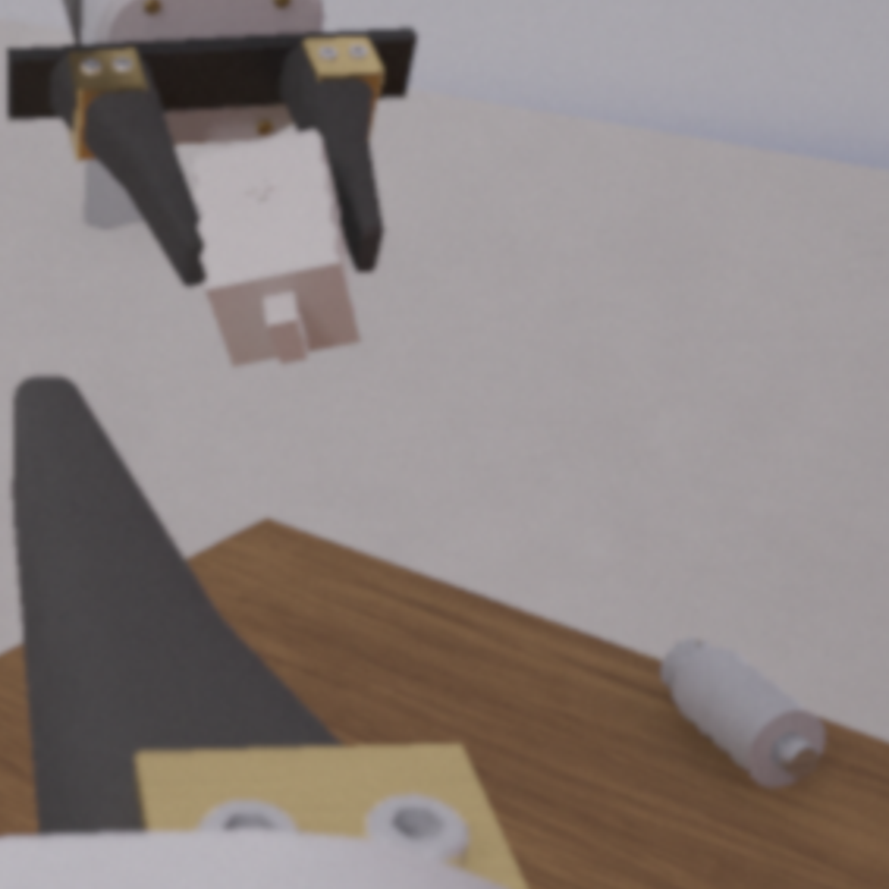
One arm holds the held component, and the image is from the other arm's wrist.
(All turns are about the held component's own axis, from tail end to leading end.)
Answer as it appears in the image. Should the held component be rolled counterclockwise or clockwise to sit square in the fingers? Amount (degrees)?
20° clockwise
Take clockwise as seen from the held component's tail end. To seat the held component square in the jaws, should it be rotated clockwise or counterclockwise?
counterclockwise
